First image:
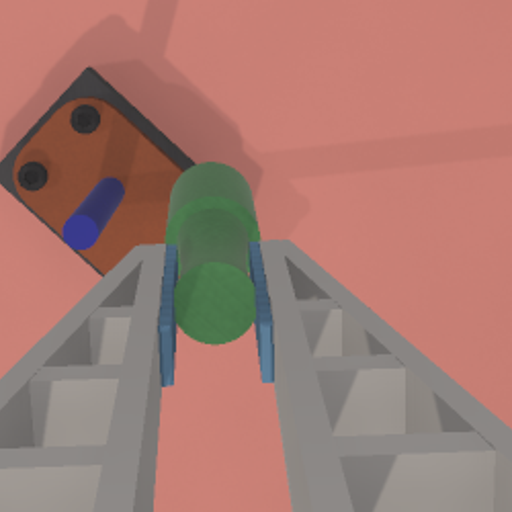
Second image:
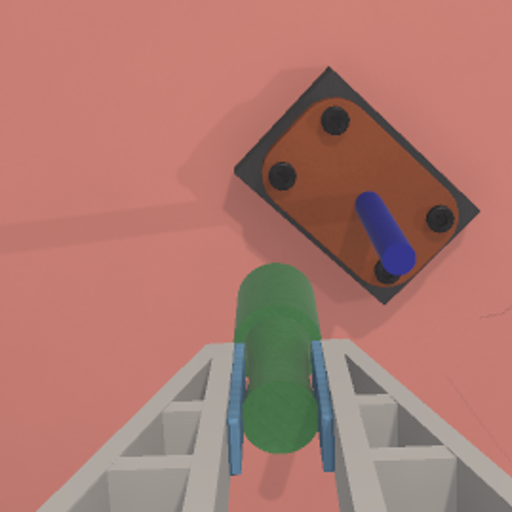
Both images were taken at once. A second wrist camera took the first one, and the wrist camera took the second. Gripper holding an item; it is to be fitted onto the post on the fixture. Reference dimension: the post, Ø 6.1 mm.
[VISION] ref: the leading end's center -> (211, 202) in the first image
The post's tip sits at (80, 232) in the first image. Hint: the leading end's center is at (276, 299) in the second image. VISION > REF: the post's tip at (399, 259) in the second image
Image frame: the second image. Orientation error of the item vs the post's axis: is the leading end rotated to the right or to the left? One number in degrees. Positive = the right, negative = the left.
1

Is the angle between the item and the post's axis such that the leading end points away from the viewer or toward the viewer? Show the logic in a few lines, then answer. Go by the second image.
If it were straight, the item would be seen about 23° from end-on
It's seen about 19° from end-on
Its back end leans 23 - 19 = 4° toward the viewer, so its leading end points away from the viewer
=> Away

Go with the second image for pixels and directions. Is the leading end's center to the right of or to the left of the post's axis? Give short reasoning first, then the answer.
Leading end at (276, 299), post at (399, 259)
Gap along the axis ≈ 2.8 mm
Pushed straight on, it lands at (275, 293)
Its miss has a component of 128.5 px to the left
Scale that way ≈ 5.58 px/mm
Offset = 128.5 / 5.58 = 23.0 mm
=> Left
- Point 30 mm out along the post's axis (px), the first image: (42, 285)
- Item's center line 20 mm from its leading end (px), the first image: (212, 238)
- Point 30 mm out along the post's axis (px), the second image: (438, 329)
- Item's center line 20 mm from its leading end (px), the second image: (277, 342)
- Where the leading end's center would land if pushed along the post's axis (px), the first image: (212, 198)
